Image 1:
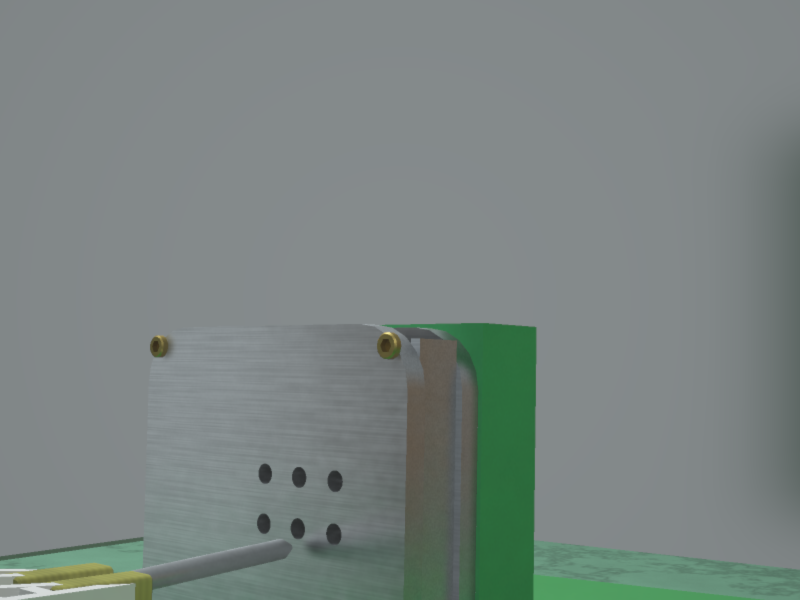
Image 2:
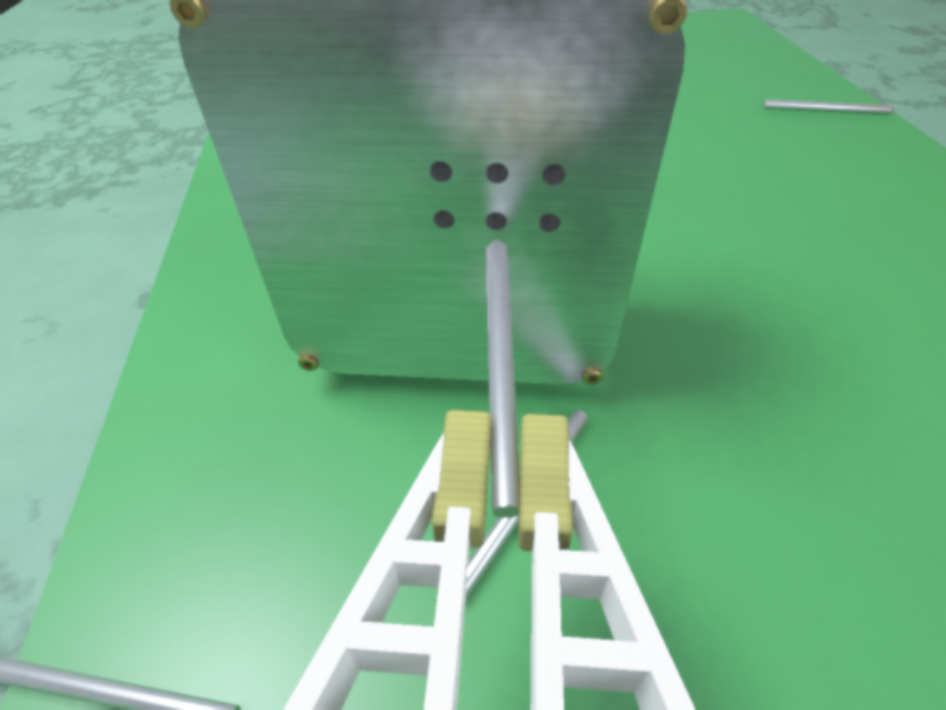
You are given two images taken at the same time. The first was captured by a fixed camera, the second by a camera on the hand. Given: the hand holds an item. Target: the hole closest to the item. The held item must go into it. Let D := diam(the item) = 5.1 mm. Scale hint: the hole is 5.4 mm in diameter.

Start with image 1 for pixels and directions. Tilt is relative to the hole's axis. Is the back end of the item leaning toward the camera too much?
Yes
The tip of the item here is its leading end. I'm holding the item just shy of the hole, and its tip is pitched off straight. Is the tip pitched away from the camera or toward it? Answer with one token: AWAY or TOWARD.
AWAY
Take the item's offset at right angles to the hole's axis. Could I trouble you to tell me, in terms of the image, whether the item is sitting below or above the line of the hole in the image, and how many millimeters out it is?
Below, 4 mm
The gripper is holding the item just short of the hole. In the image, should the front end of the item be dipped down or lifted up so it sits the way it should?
down
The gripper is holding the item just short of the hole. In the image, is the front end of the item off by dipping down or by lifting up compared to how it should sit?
up
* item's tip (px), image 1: (289, 547)
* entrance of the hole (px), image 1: (297, 528)
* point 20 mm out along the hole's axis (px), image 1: (237, 535)
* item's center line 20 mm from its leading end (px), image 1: (232, 560)
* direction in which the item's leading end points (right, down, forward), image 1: [0.61, 0.02, 0.79]
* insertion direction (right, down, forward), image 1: [0.67, 0.06, 0.74]
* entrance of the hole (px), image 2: (496, 221)
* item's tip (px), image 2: (496, 242)
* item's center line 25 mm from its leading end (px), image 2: (499, 314)
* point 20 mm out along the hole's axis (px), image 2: (491, 272)
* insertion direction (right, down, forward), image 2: [0.07, -0.73, 0.68]
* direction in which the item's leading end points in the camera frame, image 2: [0.00, -0.76, 0.65]
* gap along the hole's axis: 3 mm
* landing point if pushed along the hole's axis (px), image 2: (497, 235)
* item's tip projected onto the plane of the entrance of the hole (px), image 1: (298, 546)
